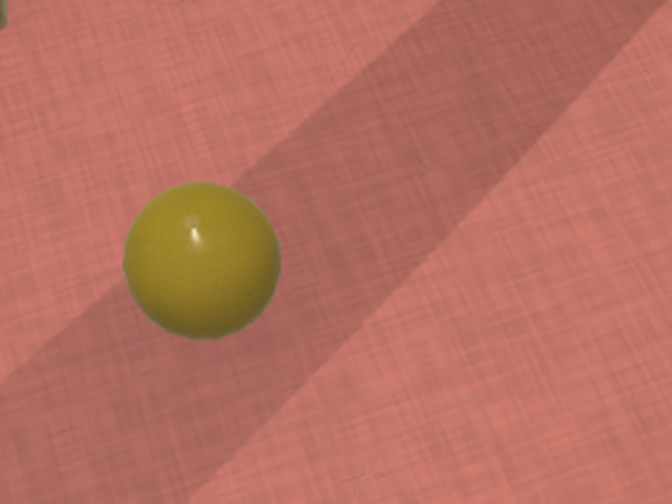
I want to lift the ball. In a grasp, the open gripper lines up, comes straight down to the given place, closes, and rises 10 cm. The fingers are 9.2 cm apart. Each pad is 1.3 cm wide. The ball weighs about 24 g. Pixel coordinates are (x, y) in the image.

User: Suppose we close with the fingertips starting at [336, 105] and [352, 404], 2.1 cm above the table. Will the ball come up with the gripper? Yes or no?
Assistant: No
